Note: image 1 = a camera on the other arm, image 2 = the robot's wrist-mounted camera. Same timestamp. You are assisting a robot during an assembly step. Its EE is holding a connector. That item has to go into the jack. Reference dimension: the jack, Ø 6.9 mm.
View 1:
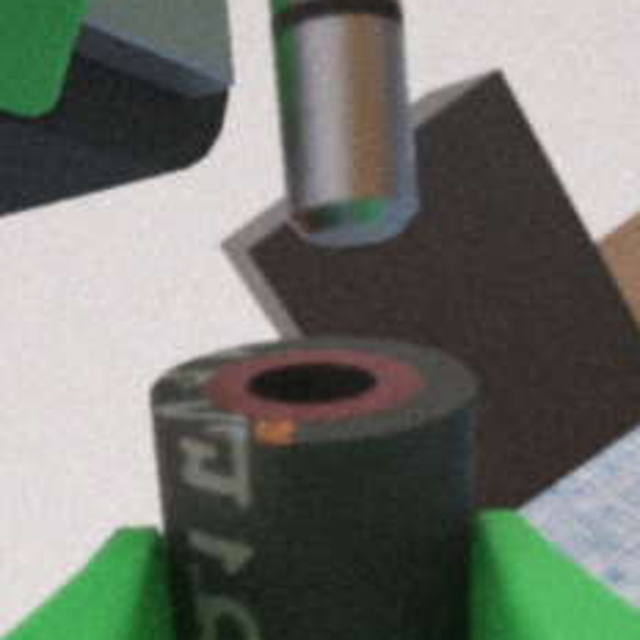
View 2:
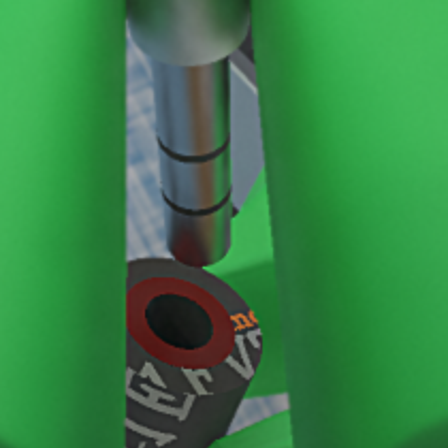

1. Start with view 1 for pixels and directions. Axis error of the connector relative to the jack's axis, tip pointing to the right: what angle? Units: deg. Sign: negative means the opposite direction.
+3
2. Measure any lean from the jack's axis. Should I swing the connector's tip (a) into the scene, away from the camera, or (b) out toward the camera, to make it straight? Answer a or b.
a
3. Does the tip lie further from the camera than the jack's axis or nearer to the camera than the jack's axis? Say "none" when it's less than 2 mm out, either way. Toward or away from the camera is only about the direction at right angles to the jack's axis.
none
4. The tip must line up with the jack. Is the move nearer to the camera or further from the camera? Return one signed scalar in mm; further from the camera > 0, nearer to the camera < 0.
+1.1
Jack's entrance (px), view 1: [311, 383]
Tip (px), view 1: [353, 235]
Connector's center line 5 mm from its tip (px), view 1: [345, 128]
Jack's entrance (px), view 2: [179, 321]
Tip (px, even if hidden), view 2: [198, 243]
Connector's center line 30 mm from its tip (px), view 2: [188, 21]
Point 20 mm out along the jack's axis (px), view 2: [243, 161]
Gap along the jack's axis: 7.7 mm
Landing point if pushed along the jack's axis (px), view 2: [176, 301]
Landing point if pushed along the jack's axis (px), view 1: [356, 388]
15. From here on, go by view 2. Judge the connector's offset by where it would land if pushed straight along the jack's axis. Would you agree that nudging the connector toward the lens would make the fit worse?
No
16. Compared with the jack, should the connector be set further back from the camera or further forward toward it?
Further forward
